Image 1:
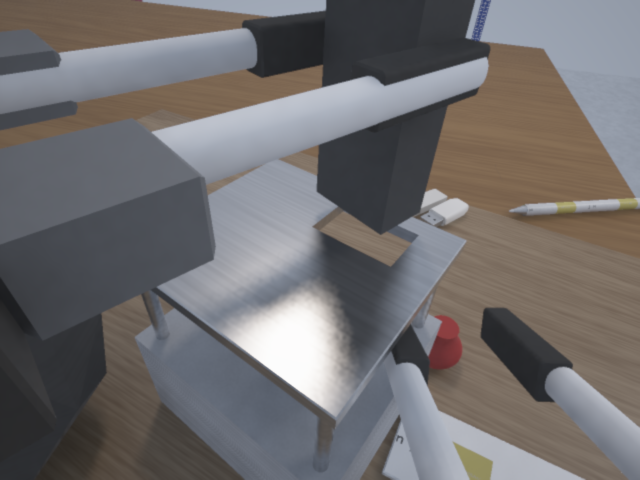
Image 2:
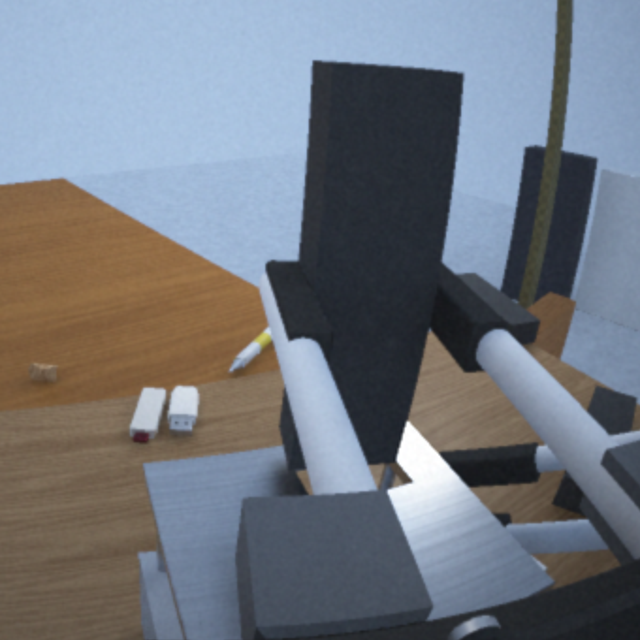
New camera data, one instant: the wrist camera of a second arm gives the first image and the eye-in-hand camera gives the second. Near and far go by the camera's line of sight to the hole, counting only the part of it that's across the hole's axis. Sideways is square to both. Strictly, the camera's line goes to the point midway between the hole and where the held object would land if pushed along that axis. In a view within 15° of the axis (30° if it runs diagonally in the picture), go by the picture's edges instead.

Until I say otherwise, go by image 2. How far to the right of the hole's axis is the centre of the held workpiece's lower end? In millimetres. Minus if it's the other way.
-6

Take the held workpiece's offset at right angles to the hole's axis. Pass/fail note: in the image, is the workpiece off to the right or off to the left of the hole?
Off to the left

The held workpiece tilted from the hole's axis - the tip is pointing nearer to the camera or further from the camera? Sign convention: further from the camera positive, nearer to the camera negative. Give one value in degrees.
0

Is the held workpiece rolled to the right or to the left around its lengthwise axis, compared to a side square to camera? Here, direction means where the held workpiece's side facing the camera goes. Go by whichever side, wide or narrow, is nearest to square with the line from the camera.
Right

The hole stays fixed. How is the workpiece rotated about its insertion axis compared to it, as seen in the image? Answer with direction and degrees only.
clockwise 12 degrees

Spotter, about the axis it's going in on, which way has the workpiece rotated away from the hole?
Clockwise

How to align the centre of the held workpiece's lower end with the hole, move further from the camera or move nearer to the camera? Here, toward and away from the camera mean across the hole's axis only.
Nearer
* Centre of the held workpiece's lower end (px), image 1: (366, 201)
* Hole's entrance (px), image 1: (365, 231)
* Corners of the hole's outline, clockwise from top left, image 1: (311, 226), (344, 201), (419, 235), (390, 266)
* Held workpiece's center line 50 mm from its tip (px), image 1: (391, 43)
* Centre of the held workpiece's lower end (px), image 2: (336, 445)
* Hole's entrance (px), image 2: (352, 473)
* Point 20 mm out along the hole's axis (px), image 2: (365, 418)
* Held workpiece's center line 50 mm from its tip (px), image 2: (364, 285)
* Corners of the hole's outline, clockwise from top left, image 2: (290, 462), (382, 442), (414, 482), (316, 507)
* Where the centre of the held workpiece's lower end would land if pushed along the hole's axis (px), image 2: (332, 463)
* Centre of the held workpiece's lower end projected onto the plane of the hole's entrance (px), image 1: (364, 218)

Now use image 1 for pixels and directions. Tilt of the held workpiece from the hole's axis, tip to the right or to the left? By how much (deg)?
0°

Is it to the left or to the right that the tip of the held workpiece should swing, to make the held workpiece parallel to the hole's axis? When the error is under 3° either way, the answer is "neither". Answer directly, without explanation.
neither

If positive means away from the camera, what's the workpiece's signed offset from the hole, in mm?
+7 mm
